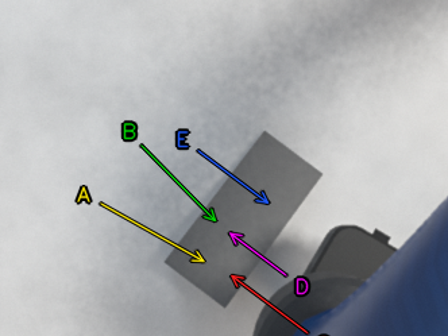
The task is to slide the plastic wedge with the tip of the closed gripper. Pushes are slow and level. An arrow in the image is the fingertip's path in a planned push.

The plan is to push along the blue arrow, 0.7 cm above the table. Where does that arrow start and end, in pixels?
From (198, 150) to (267, 202)

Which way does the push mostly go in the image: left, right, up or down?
right

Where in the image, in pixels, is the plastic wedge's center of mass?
(231, 235)

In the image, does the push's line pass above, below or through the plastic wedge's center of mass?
Above it

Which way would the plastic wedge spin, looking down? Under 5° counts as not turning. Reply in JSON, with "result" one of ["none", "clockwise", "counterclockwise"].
{"result": "clockwise"}
